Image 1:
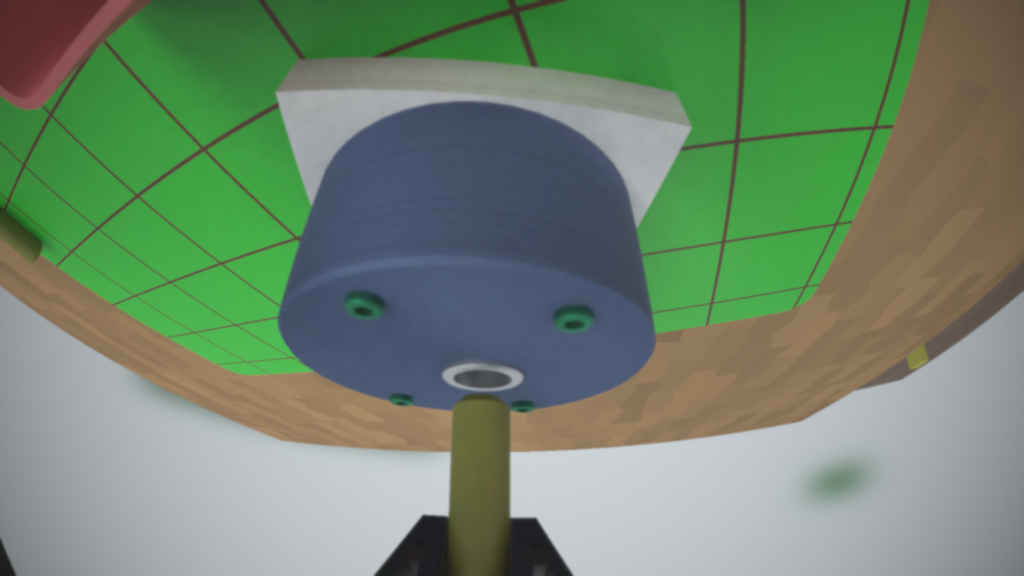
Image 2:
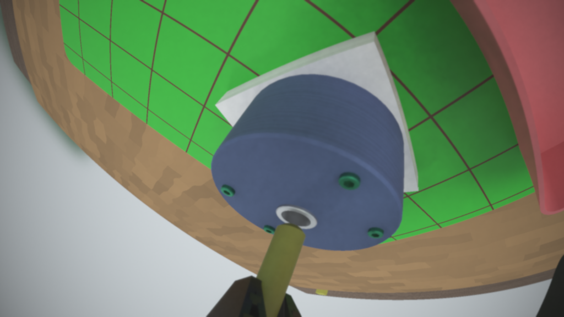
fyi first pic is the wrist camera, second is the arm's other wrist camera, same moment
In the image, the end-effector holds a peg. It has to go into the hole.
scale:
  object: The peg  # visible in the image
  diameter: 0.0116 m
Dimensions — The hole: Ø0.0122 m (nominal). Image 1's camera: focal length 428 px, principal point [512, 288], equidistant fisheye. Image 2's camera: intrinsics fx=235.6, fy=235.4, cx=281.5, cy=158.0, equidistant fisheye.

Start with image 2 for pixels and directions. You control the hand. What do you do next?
It's lined up and straight, so guide it straight in.
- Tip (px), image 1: [481, 398]
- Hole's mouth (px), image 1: [482, 379]
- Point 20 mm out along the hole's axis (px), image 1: [480, 476]
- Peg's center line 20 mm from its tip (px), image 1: [479, 496]
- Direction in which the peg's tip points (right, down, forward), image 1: [0.00, -0.86, 0.51]
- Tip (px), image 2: [292, 227]
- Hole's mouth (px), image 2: [295, 218]
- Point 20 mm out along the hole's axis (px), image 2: [278, 265]
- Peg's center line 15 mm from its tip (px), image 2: [279, 263]
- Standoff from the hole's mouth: 0.0041 m
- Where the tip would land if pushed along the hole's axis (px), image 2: [295, 218]
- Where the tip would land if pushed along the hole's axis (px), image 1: [482, 379]

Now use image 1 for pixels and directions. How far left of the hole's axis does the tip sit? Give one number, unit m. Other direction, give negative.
0.0001
